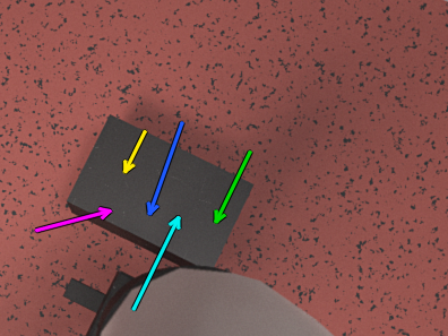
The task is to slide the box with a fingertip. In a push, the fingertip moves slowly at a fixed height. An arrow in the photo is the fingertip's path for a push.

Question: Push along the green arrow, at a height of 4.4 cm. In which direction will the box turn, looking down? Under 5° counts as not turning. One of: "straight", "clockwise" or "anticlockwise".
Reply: clockwise
